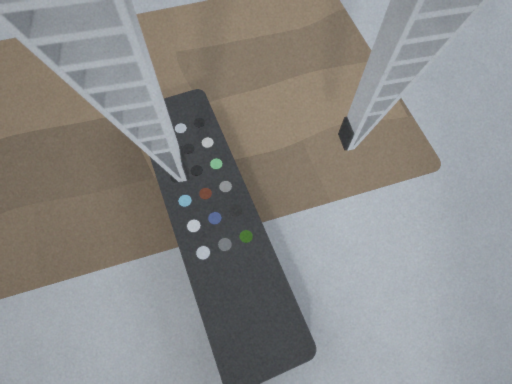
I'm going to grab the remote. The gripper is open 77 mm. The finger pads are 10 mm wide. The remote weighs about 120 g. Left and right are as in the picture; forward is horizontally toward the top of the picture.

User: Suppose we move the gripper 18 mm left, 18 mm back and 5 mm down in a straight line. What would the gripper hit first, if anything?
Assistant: Nothing
